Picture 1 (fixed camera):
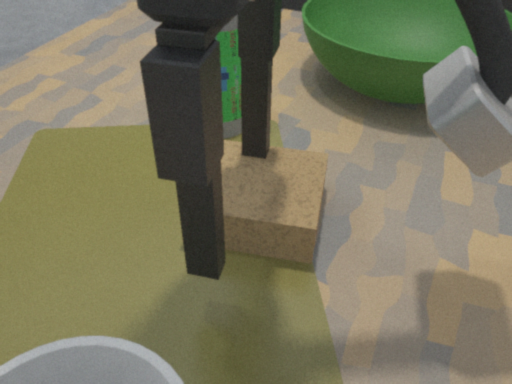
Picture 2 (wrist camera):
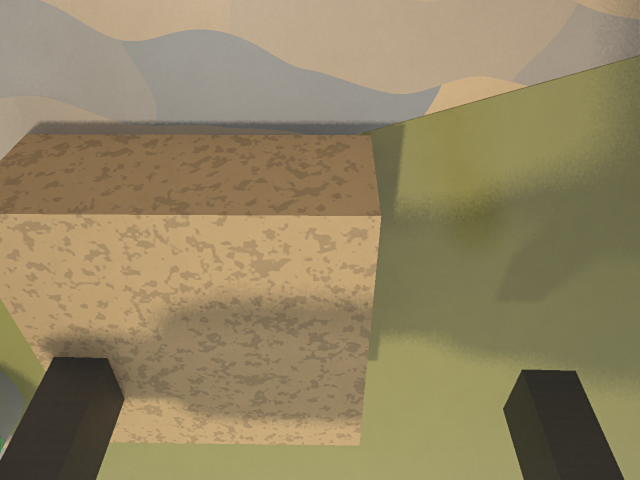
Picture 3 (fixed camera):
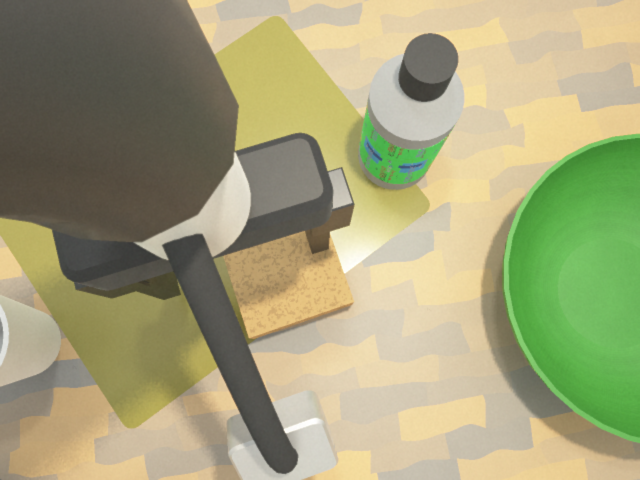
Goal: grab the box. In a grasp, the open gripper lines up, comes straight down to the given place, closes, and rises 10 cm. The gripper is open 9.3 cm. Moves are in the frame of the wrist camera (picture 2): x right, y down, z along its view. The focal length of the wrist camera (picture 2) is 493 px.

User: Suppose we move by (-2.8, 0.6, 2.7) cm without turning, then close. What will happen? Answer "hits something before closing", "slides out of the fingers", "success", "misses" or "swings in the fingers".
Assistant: success
